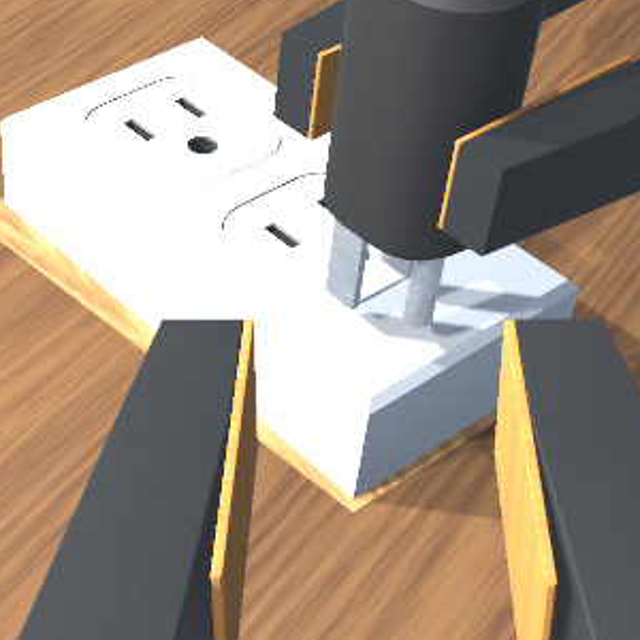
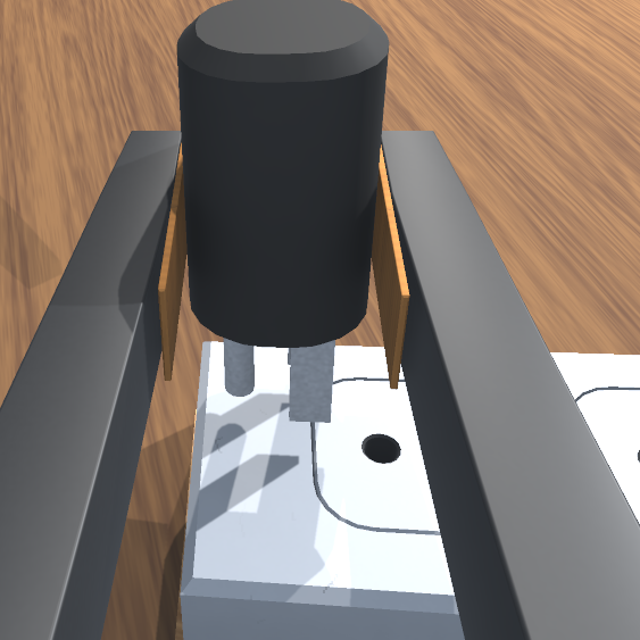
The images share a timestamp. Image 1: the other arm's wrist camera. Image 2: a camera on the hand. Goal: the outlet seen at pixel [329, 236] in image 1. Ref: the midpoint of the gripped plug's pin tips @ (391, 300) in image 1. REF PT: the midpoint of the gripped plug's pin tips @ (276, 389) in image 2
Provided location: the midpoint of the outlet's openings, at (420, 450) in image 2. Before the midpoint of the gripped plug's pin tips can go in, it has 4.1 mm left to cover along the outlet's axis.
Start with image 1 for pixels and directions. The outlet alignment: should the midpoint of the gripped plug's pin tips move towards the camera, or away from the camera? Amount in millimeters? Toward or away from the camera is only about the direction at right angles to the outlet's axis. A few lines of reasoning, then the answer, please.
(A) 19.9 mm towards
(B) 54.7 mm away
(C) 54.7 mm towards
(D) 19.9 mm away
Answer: Image 1: tip at (391, 300), outlet at (329, 236)
Image 2: tip at (276, 389), outlet at (420, 450)
Let g be the gap along the axis, d the offset away from image 1's camera, and s the offset to the right in image 1
s ≈ 12.1 mm
In image 1 it looks -9.1 mm out along the axis: 0.79 g + 0.61 d - 0.02 s = -9.1
In image 2 it looks 4.4 mm out along the axis: 0.67 g - 0.44 d - 0.59 s = 4.4
Solving: g = 4.2 mm, d = -19.9 mm
Final answer: D

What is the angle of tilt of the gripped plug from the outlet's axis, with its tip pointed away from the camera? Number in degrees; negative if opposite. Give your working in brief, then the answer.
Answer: Tip at (391, 300)
50 mm back along its center line: (439, 30)
If it were straight, that would be at (442, 27)
The difference has a component of 3.1 px towards the camera
At about 3.7 px/mm, that's 3.1 / 3.7 = 0.8 mm
Its back end leans asin(0.8 / 50) = 1° that way, so its tip points away from the camera
Final answer: +1
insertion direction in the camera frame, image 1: [-0.02, 0.70, 0.72]
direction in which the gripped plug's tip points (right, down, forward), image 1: [-0.01, 0.69, 0.73]
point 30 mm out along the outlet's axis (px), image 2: (442, 301)
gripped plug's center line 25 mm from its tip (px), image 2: (277, 266)
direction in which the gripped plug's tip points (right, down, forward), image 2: [0.07, 0.84, 0.54]
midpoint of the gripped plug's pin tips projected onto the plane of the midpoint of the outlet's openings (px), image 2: (275, 407)
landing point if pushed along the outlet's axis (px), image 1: (387, 319)

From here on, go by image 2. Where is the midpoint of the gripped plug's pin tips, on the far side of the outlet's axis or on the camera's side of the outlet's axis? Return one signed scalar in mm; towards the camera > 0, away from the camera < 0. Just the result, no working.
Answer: -4.8

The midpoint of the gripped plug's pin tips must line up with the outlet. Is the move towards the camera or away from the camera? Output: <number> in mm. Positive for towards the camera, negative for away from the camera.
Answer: +4.8

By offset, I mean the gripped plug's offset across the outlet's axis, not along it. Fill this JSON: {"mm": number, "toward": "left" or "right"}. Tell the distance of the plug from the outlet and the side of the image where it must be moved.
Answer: {"mm": 22.8, "toward": "right"}

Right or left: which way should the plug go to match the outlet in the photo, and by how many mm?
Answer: Right, 22.8 mm
